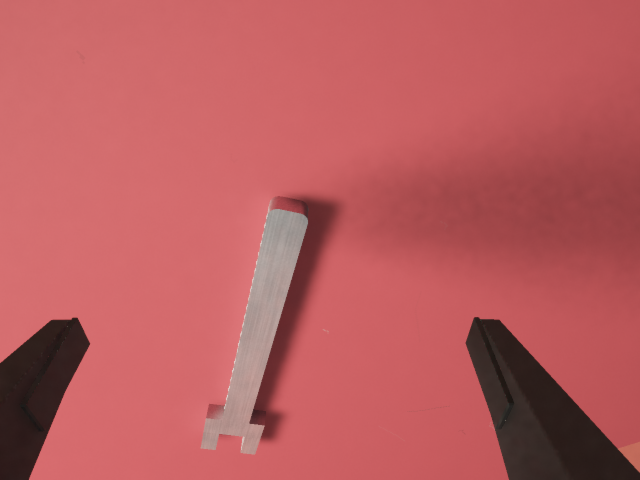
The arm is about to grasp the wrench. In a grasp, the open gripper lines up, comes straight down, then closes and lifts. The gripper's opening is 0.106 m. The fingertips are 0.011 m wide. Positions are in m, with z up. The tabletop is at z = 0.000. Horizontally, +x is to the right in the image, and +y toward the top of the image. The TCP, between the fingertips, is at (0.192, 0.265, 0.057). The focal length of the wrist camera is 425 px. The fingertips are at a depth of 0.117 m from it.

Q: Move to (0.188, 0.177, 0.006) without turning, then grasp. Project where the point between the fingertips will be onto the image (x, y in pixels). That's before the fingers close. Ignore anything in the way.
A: (288, 368)

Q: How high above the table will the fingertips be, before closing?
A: 0.006 m

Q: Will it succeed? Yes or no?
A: Yes
